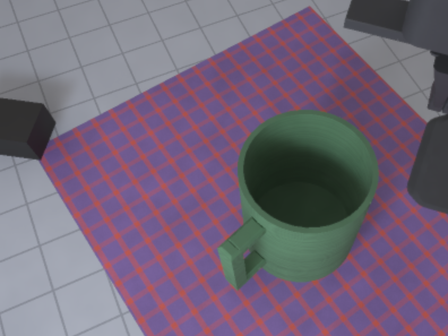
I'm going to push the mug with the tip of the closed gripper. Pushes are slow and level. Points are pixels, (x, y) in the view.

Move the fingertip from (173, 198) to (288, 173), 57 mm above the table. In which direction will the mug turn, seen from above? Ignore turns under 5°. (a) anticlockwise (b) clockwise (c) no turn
b
